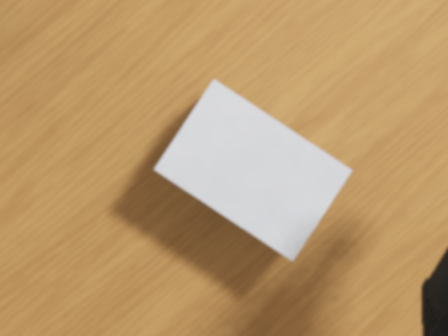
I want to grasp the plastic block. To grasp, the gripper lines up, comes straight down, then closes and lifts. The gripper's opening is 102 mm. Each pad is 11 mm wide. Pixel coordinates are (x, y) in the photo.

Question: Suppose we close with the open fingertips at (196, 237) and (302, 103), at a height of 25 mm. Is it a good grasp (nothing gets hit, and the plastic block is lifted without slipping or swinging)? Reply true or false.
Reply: true
